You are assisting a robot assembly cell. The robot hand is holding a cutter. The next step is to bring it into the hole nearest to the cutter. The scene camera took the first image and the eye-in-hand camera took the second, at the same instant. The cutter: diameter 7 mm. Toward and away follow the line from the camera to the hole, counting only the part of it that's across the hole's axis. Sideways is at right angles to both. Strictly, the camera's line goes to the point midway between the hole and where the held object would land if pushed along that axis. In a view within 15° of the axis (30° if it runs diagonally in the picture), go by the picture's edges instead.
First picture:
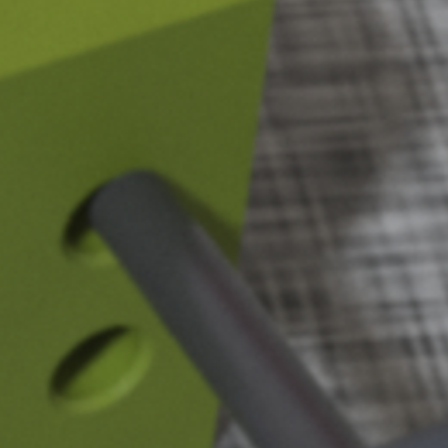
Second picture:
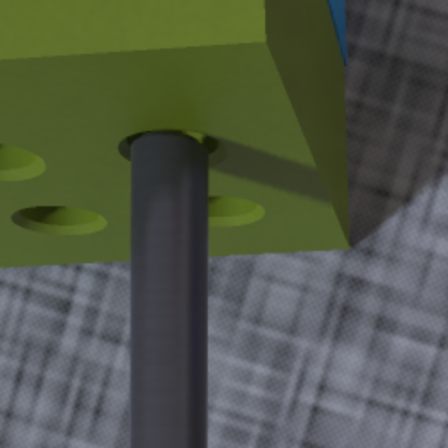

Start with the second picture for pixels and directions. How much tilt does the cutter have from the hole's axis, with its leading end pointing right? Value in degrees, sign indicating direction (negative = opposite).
3
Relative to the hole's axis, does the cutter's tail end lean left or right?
left
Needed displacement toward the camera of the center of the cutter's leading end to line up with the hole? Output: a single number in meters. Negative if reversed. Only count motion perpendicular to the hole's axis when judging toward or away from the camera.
-0.0026
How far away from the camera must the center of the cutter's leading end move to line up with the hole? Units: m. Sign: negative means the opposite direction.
0.0026
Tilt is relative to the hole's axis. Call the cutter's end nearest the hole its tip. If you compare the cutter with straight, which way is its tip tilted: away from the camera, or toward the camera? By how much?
Away from the camera, 2 degrees
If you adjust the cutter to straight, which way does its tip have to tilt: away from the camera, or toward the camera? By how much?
Toward the camera, 2 degrees
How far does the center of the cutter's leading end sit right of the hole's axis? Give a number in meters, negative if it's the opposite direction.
-0.0003
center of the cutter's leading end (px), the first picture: [124, 198]
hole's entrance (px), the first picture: [116, 220]
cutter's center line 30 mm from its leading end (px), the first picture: [305, 441]
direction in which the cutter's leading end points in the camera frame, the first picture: [-0.41, -0.67, 0.62]
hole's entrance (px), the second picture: [173, 151]
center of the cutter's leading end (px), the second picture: [170, 143]
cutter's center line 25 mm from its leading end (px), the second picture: [168, 421]
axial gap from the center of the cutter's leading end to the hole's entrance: 0.0003 m
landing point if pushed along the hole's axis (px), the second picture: [170, 140]
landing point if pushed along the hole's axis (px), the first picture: [122, 195]
